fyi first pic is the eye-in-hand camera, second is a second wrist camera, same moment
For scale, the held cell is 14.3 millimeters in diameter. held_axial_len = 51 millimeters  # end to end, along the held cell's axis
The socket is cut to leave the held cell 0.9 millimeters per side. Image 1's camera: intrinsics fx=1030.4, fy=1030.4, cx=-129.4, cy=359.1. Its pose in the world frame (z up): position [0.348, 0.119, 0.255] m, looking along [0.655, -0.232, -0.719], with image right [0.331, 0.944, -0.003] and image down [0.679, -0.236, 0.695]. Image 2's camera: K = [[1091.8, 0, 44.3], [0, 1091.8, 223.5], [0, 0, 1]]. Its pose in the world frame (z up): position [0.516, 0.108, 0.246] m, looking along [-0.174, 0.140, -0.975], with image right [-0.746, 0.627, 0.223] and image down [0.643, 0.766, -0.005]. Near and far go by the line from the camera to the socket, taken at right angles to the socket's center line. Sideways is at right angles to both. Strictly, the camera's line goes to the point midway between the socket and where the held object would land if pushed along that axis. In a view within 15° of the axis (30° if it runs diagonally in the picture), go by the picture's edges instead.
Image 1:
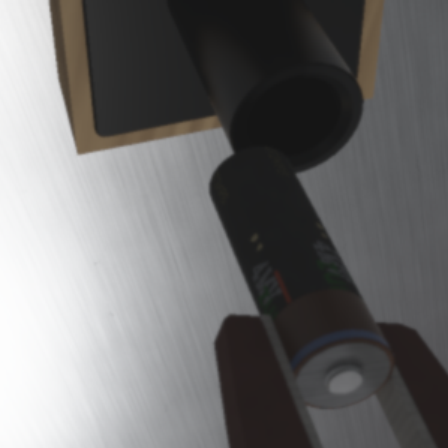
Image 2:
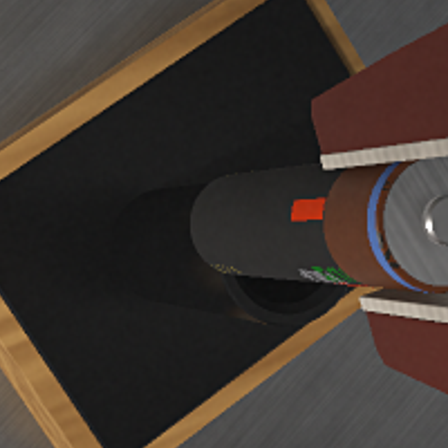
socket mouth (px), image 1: (296, 122)
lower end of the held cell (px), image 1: (249, 180)
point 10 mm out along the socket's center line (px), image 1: (313, 154)
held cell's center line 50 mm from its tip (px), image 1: (342, 376)
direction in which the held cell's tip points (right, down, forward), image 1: [0.00, -0.69, 0.73]
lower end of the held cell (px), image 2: (236, 224)
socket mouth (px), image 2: (289, 250)
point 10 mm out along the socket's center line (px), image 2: (320, 252)
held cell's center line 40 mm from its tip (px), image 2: (387, 221)
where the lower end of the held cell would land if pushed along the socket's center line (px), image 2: (222, 224)
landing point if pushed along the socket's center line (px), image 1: (242, 164)
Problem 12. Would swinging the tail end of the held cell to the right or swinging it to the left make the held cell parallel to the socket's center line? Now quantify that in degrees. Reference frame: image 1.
left, 1°
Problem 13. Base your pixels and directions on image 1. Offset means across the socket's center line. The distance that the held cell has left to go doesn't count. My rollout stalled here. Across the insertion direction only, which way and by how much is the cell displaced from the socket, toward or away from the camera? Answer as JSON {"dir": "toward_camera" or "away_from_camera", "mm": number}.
{"dir": "away_from_camera", "mm": 2.7}
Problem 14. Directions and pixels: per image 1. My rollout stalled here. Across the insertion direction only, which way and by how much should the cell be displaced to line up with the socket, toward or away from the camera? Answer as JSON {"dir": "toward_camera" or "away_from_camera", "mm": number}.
{"dir": "toward_camera", "mm": 2.7}
